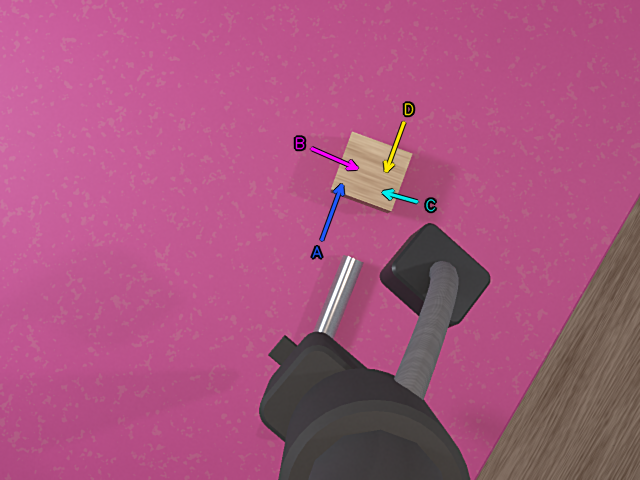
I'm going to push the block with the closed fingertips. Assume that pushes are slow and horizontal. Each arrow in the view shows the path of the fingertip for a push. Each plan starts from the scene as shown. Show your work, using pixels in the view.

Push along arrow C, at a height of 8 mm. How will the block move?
Center of mass: (370, 173)
Path: (416, 201) to (383, 192)
Looking along the push, its line passes 10 mm left of the center of mass.
Pushing on the left turns it clockwise.
Answer: It slides, and turns clockwise by about 20° (seen from above).

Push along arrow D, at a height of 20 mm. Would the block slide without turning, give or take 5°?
Center of mass: (370, 173)
Path: (403, 122) to (386, 170)
Looking along the push, its line passes 10 mm left of the center of mass.
Pushing on the left turns it clockwise.
Answer: No.
